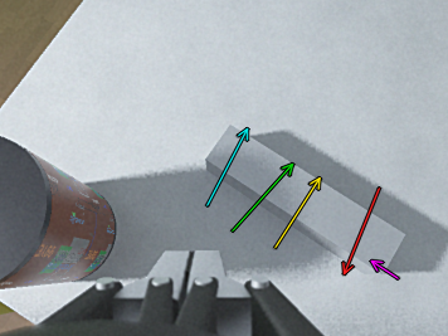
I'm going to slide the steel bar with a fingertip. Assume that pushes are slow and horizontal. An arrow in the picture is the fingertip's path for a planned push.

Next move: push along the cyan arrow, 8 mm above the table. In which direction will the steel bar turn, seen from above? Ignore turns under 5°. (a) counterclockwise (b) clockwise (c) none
b
